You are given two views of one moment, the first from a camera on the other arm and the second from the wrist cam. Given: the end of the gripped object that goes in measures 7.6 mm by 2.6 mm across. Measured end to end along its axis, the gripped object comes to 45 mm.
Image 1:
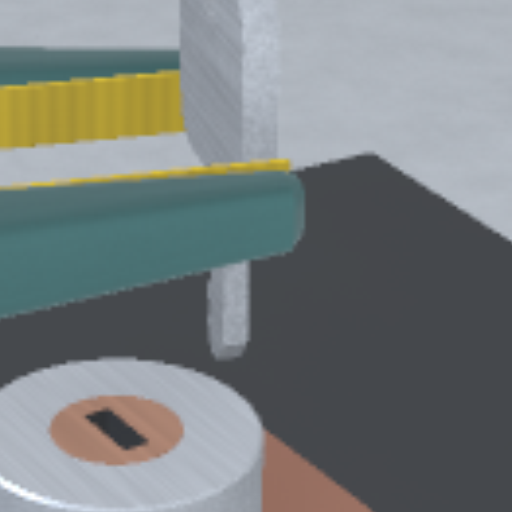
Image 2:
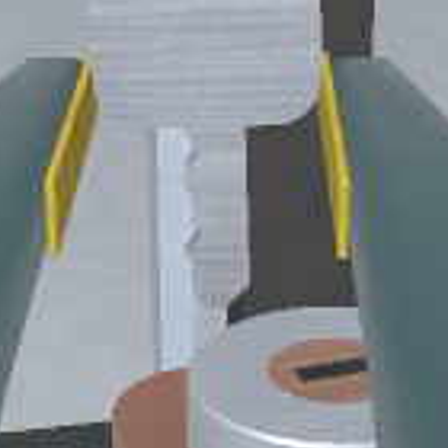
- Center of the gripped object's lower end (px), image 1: (225, 353)
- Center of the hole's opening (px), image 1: (116, 429)
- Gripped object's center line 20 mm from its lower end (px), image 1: (226, 184)
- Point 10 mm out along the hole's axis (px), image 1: (116, 343)
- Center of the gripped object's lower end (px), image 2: (215, 303)
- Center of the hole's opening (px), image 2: (335, 369)
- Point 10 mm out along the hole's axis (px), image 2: (337, 280)
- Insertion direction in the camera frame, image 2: [0.00, 0.97, 0.23]
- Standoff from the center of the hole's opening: 0.2 mm
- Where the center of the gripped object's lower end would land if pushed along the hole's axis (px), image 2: (215, 305)
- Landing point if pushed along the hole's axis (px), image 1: (225, 355)
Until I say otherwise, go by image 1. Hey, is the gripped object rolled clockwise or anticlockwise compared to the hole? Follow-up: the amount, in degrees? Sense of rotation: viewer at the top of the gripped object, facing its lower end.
Clockwise, 19 deg
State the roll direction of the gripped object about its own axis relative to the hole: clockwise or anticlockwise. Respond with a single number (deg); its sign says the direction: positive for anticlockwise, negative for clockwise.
-19
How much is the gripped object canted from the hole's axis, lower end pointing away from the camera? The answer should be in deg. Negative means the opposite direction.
-1
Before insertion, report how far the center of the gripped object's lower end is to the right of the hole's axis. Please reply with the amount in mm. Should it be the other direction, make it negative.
11.2
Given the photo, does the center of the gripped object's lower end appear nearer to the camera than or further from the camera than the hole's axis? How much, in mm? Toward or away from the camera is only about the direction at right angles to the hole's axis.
Further, 15.7 mm
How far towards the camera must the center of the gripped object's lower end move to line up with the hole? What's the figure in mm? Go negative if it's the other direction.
15.7
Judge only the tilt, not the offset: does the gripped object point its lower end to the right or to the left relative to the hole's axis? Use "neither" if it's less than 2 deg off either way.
neither
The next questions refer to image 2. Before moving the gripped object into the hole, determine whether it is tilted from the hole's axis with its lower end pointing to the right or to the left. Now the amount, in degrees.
Right, 1 deg
